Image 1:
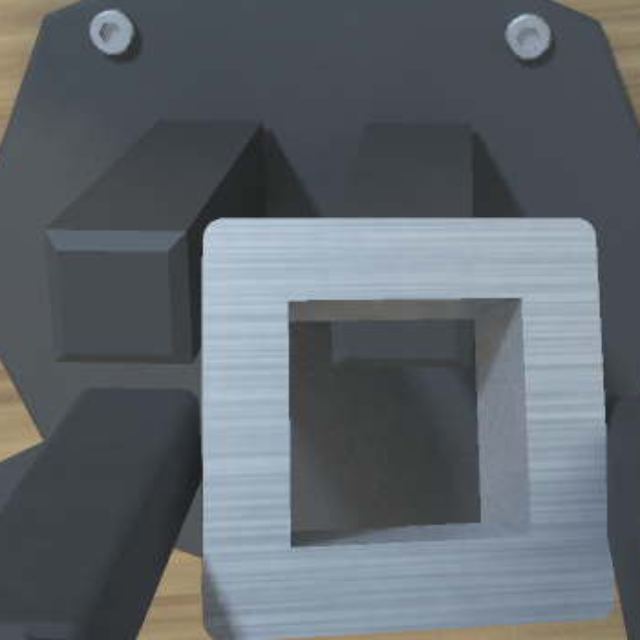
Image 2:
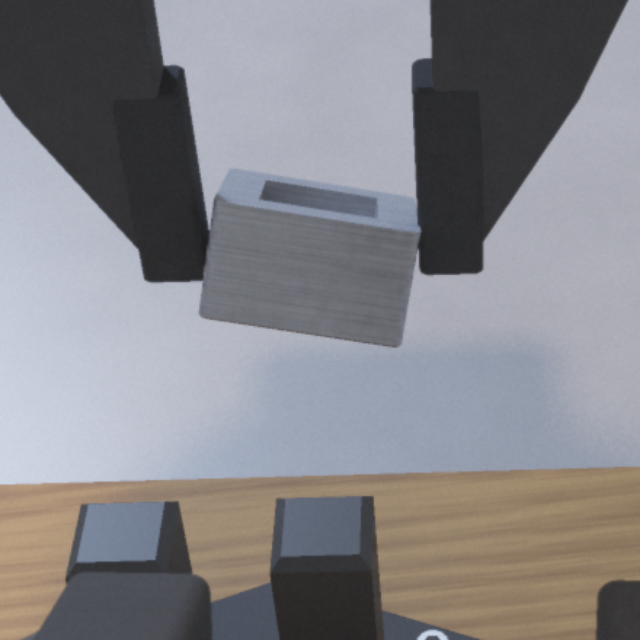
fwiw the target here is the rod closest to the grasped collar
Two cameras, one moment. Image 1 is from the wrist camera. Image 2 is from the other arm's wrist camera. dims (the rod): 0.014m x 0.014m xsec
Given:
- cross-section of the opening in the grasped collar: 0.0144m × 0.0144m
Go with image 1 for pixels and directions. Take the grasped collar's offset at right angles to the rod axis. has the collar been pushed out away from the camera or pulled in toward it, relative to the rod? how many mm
pulled in toward the camera, 4.7 mm
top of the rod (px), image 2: [321, 525]
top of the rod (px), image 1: [400, 307]
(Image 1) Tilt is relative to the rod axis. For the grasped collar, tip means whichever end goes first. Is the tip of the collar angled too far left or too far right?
Too far left
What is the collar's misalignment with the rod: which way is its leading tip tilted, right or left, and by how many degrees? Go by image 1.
Left, 7.7 degrees
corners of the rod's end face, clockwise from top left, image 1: [344, 254], [456, 255], [455, 359], [346, 357]
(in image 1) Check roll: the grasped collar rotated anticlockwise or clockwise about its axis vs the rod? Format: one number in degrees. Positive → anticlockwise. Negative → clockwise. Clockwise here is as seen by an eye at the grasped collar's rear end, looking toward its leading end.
0.0
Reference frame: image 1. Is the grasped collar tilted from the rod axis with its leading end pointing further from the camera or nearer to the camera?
further
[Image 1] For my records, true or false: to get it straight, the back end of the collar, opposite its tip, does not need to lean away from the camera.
False
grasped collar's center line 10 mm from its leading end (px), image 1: [399, 420]
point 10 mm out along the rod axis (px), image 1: [395, 346]
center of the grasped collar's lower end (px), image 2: [303, 309]
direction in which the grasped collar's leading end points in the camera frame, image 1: [-0.19, 0.18, 0.97]
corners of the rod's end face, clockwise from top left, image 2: [285, 498], [361, 496], [359, 554], [280, 556]
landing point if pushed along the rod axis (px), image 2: [324, 501]
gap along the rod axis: 35.6 mm
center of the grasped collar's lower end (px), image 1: [377, 422]
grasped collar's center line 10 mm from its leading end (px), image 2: [315, 232]
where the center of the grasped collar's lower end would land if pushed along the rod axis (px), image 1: [402, 261]
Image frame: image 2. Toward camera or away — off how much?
4.7 mm away from the camera.
